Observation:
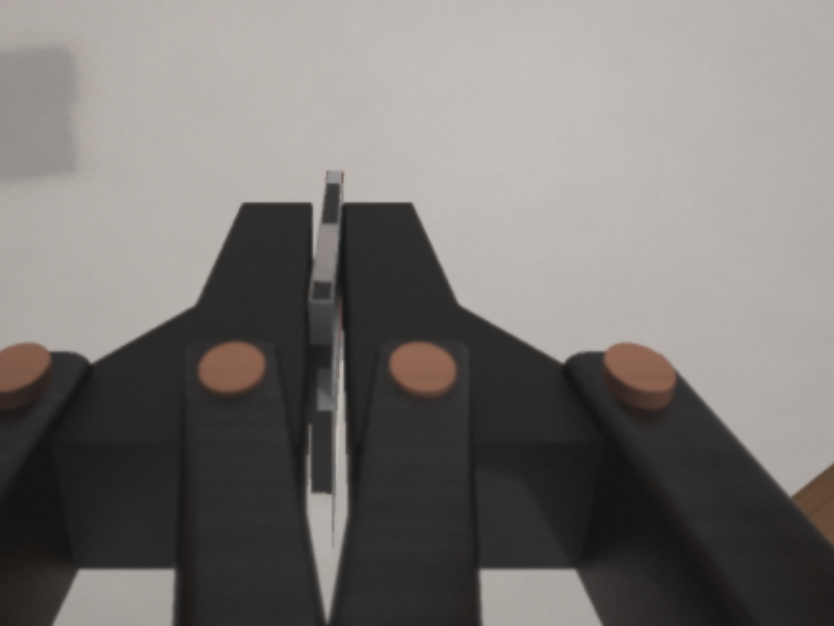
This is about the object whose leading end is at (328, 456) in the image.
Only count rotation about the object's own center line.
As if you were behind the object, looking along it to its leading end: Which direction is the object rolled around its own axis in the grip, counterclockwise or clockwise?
Clockwise

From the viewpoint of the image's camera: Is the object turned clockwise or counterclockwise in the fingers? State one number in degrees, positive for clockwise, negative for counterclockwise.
3.7

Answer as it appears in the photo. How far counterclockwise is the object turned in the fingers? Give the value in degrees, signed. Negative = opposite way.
-3.7
